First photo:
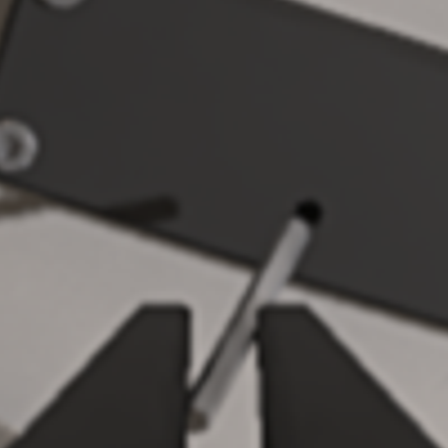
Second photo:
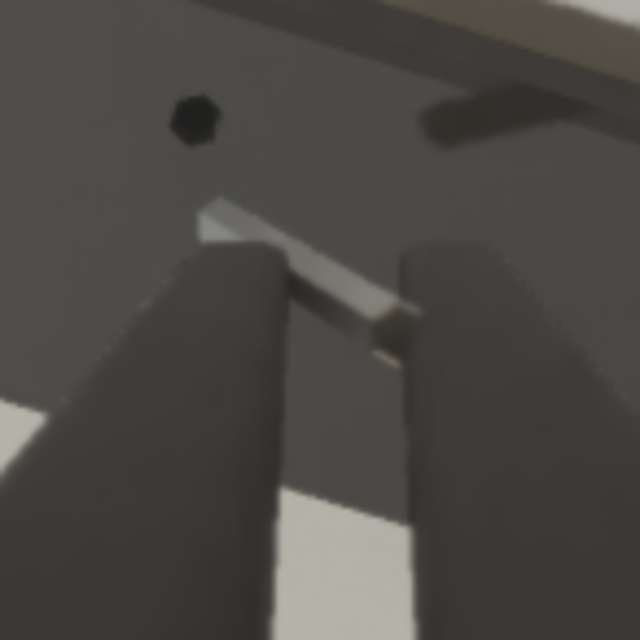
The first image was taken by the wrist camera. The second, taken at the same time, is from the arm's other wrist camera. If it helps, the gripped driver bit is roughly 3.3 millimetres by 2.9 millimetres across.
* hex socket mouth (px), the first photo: (308, 213)
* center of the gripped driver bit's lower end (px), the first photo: (294, 230)
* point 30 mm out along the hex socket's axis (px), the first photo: (309, 284)
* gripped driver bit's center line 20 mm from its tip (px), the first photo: (251, 312)
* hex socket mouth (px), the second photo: (196, 120)
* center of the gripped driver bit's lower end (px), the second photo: (220, 223)
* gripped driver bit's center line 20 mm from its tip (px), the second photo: (295, 269)
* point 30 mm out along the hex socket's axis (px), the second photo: (192, 270)
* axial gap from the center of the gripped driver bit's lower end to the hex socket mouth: 15.6 mm
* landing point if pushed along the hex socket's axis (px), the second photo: (220, 149)
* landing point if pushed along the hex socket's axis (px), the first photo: (295, 197)
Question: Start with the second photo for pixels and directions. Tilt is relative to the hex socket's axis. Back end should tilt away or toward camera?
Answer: away
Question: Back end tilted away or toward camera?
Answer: toward
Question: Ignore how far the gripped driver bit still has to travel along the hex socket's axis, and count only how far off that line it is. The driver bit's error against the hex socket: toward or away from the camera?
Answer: Away
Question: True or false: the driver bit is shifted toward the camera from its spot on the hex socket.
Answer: False
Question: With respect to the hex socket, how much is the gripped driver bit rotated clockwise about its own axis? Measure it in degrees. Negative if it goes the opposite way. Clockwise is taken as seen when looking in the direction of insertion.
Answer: -18
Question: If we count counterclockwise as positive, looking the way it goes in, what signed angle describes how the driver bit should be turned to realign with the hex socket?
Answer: -18°
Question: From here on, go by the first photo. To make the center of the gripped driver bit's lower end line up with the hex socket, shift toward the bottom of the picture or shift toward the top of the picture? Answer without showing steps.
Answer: down
